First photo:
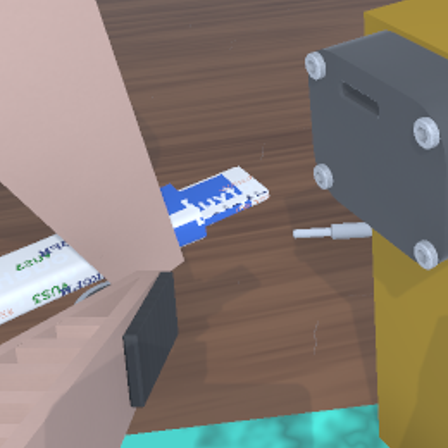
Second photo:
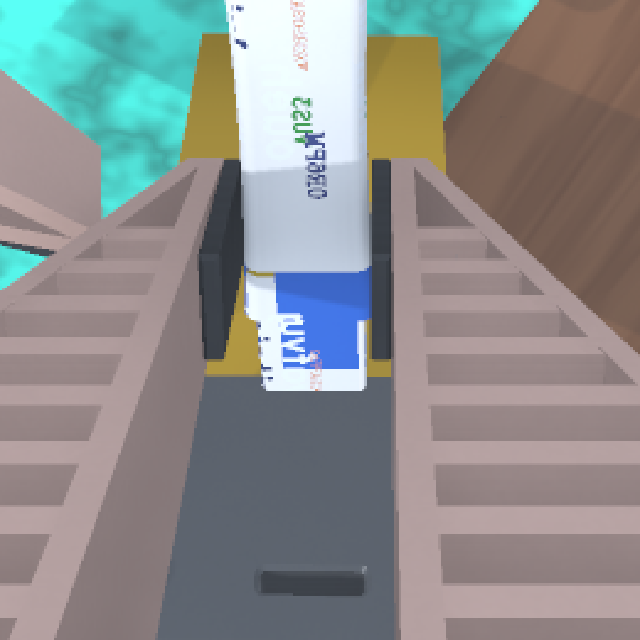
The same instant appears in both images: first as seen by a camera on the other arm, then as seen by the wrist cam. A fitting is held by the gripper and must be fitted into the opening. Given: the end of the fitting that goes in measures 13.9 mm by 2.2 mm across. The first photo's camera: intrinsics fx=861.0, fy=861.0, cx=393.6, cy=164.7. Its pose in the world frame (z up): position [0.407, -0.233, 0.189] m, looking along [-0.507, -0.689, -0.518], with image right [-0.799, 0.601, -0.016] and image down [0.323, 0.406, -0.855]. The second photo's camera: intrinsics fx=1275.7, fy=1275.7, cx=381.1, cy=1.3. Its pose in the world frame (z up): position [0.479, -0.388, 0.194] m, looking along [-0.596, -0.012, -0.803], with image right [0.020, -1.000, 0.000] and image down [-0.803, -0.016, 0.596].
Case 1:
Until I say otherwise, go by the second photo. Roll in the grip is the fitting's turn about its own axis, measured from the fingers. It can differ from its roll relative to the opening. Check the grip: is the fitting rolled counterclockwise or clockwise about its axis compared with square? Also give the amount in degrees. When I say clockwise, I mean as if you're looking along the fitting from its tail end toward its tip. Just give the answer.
0°

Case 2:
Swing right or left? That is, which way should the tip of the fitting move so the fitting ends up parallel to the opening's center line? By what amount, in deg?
1° left

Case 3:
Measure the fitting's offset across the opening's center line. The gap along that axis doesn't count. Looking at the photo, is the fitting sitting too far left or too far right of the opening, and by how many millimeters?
Too far right, 0.9 mm

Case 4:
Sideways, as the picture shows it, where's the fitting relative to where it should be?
Too far right

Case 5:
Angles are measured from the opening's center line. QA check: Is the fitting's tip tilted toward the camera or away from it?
The tip is tilted 2° toward the camera.

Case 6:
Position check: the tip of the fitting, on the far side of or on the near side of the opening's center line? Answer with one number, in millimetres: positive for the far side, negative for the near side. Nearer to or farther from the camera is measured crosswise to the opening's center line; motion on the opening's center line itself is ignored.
11.4

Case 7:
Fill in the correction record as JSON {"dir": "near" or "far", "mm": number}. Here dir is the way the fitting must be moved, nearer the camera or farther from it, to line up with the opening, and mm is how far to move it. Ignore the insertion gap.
{"dir": "near", "mm": 11.4}
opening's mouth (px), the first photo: (358, 99)
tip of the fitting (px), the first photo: (253, 181)
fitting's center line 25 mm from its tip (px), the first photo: (149, 226)
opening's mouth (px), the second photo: (312, 580)
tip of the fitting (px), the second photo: (314, 384)
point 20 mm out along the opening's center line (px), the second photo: (310, 499)
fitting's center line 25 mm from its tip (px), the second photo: (308, 252)
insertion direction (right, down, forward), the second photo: [-0.02, 0.80, 0.60]
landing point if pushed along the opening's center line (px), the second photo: (317, 506)
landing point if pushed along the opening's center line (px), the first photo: (359, 141)
